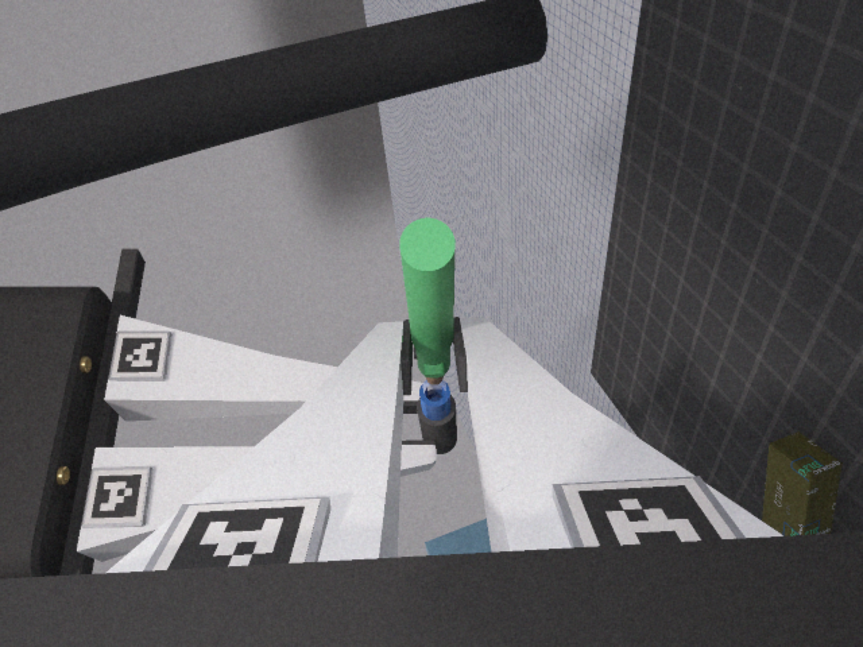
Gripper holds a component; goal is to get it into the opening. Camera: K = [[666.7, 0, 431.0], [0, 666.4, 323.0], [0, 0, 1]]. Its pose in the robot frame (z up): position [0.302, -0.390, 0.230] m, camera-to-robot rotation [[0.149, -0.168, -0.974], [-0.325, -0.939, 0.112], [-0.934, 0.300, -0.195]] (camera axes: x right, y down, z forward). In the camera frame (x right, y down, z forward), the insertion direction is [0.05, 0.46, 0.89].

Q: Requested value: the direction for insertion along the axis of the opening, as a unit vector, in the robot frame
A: [-0.94, -0.34, -0.08]
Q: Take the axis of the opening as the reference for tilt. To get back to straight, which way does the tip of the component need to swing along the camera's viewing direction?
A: Toward the camera
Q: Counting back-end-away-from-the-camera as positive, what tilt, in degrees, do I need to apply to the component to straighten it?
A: 3.4 degrees
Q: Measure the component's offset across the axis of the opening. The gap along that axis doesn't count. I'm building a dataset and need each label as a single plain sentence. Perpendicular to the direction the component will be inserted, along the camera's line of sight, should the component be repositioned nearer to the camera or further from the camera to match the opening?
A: It should be repositioned nearer to the camera.
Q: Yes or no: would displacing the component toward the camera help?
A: Yes
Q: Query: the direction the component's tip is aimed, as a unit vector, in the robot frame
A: [-0.95, -0.29, -0.08]
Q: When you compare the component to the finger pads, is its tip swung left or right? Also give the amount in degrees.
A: 0.0°
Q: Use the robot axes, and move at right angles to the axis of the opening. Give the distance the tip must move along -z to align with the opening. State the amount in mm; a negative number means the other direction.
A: -0.8
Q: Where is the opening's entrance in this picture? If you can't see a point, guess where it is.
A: (434, 392)
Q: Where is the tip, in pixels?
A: (434, 377)
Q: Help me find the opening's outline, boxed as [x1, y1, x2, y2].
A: [425, 383, 444, 401]
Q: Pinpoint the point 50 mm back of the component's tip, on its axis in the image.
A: (430, 297)
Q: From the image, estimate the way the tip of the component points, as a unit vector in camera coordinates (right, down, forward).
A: [0.02, 0.41, 0.91]
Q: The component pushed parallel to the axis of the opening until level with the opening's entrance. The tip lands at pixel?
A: (435, 387)
